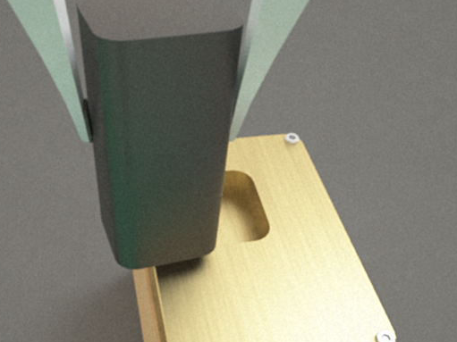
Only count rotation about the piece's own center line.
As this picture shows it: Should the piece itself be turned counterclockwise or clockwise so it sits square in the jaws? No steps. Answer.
clockwise

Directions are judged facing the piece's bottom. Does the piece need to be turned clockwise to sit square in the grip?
no

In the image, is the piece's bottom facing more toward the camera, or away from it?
away
